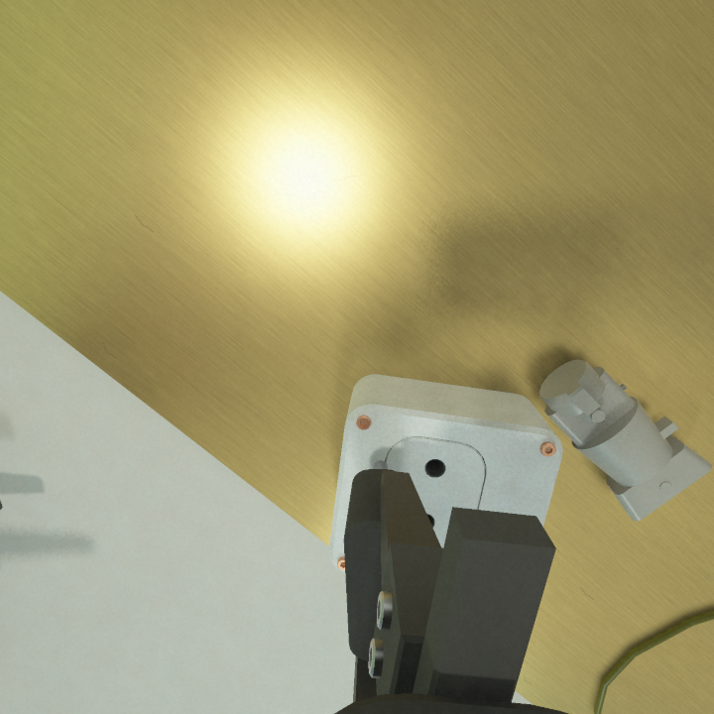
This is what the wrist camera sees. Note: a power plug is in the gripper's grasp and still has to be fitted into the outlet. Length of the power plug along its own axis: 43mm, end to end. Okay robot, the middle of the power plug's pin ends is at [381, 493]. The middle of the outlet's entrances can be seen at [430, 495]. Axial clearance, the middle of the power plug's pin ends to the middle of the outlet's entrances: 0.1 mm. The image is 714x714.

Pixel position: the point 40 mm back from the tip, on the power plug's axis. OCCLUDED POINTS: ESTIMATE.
[377, 587]
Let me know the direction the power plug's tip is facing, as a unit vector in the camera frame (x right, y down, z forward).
[0.07, -0.27, 0.96]
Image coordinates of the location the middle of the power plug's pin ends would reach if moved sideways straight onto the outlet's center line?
[430, 496]
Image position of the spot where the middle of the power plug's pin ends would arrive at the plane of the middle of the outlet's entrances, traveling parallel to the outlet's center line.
[381, 493]
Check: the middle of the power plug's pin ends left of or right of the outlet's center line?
left
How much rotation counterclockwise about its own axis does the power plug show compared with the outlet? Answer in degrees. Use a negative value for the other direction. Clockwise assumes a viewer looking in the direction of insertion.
9
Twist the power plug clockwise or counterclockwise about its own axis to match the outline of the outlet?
clockwise
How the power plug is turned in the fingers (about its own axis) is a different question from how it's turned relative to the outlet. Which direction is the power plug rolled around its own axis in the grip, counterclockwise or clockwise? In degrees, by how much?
counterclockwise, 10°
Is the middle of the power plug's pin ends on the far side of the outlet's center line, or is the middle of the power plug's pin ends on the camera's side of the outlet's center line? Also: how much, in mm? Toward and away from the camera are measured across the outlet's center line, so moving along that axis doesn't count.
camera's side, 1.3 mm
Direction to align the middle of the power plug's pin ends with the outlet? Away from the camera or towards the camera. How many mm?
away, 1.3 mm
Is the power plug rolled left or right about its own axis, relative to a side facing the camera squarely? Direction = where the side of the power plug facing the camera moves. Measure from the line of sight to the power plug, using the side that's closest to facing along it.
left
